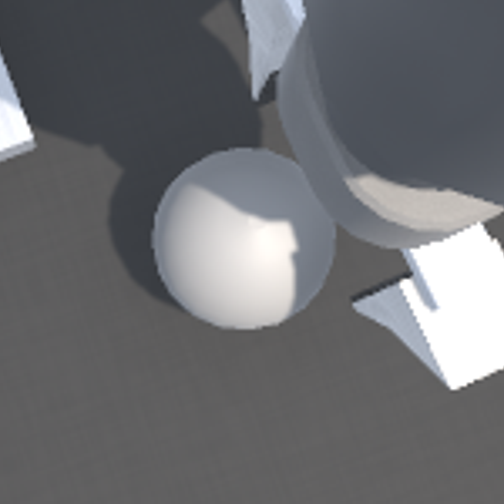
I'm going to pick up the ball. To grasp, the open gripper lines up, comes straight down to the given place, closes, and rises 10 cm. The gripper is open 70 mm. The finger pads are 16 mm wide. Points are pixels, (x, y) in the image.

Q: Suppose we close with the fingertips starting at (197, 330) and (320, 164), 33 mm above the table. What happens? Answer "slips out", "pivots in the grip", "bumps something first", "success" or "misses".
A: success
